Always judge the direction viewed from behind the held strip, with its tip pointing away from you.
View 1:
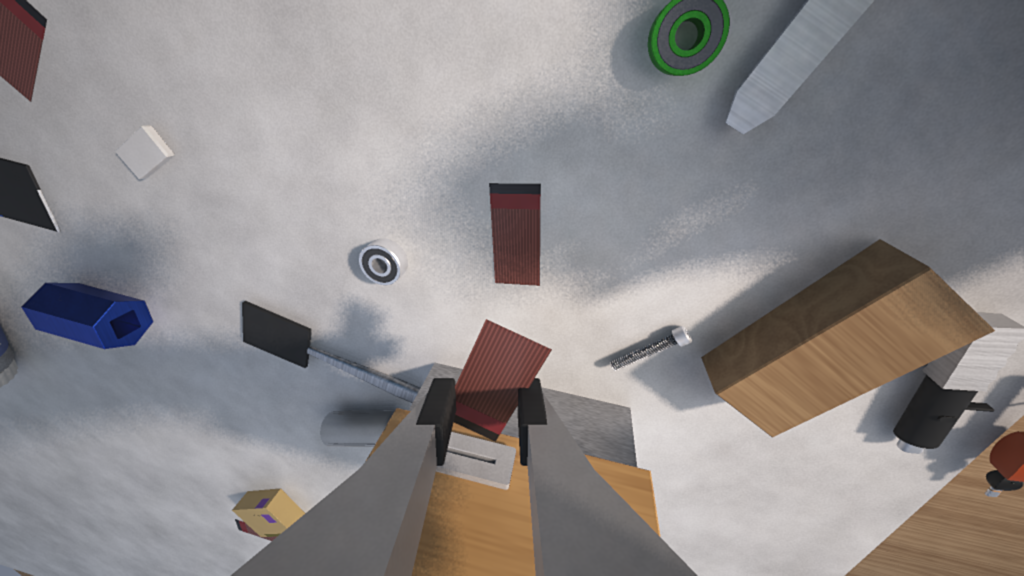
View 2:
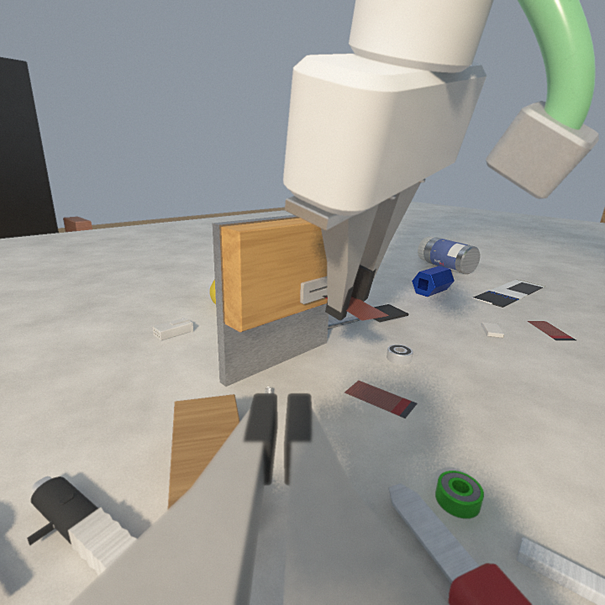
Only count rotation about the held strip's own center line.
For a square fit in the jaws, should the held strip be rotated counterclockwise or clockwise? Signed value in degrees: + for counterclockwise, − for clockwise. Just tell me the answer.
13
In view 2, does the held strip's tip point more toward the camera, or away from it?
Away
